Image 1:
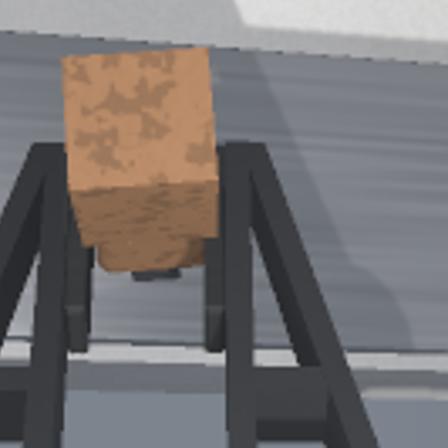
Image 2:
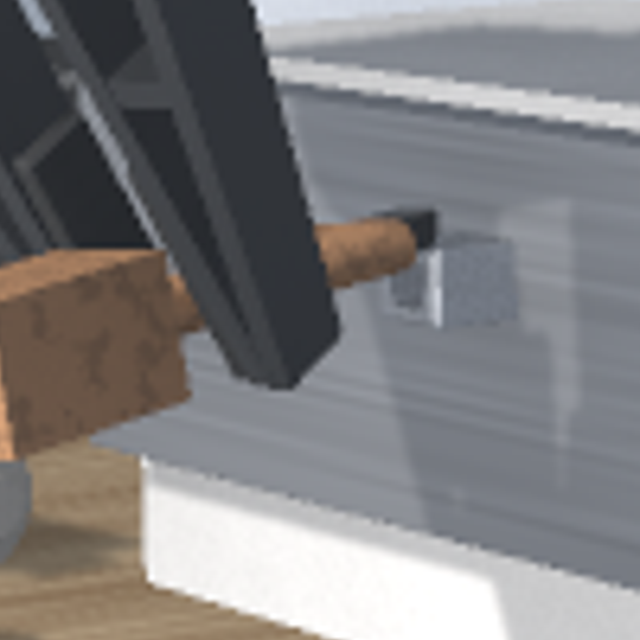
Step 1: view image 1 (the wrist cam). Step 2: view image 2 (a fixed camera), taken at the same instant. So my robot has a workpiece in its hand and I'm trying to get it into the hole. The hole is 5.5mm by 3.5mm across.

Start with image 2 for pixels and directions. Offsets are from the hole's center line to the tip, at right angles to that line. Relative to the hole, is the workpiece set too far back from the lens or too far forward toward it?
Too far forward toward the lens, 3.5 mm.

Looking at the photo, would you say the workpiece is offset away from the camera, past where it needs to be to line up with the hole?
No

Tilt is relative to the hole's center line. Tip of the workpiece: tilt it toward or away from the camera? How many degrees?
Toward, 13°

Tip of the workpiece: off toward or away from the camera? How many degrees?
Away, 13°

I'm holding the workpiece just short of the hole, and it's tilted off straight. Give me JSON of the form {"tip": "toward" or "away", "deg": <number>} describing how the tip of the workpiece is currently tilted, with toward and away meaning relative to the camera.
{"tip": "away", "deg": 13}

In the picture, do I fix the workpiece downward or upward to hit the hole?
Fix it downward in the picture.

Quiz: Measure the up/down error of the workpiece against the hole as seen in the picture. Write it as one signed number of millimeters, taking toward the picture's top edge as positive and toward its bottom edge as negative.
+4.1 mm

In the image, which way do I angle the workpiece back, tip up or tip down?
Tip down

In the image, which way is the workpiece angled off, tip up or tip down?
Tip up
